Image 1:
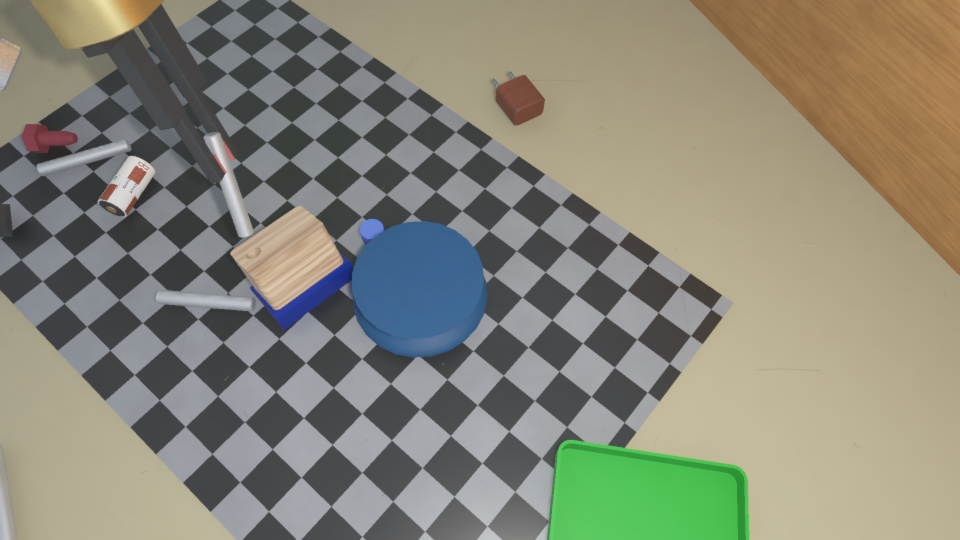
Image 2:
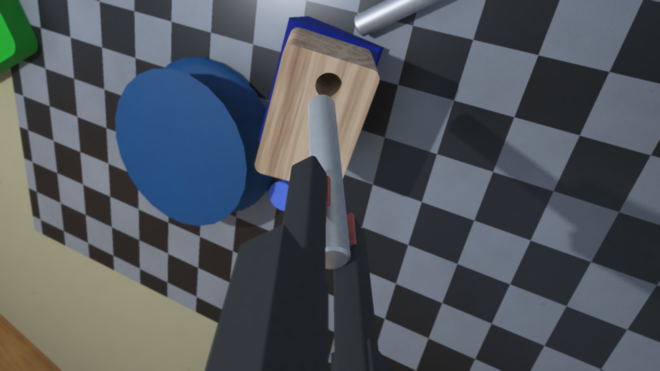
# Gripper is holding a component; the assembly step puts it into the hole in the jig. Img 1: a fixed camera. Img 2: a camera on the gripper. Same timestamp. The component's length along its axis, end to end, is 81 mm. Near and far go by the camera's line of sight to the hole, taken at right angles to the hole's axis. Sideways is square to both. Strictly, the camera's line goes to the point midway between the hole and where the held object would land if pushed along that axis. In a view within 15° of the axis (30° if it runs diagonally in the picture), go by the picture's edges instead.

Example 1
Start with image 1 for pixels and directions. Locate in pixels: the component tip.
(246, 234)

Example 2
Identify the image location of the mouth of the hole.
(253, 253)

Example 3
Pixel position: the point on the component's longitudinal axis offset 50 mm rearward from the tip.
(225, 174)

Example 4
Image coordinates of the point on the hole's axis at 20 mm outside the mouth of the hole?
(241, 234)

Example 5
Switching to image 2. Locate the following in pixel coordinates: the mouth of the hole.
(328, 86)

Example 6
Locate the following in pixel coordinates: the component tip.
(321, 104)

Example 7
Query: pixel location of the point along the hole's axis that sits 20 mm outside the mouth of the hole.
(328, 100)

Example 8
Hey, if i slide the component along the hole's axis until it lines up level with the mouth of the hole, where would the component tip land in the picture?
(322, 91)

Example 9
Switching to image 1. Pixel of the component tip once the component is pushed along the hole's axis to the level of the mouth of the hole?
(258, 252)

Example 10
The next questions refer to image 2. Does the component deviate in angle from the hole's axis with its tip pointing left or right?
Left

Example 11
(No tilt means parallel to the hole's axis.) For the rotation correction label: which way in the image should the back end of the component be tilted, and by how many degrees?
Left, 3.6°

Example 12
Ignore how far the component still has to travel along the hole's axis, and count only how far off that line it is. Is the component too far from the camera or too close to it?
Too far from the camera, by 2.5 mm.

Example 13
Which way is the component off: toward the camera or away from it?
Away from the camera, 2.5 mm.

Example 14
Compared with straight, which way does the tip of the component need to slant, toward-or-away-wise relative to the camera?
Away from the camera

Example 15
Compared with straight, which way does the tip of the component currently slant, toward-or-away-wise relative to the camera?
Toward the camera

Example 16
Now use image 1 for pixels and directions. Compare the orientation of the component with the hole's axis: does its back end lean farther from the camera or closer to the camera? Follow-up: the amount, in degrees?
Farther, 9.3°

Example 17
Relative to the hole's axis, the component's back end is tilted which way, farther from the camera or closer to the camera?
Farther

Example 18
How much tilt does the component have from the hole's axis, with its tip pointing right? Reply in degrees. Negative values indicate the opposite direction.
-13.3

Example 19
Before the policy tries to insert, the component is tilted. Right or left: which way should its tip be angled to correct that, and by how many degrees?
Right, 13.3 degrees
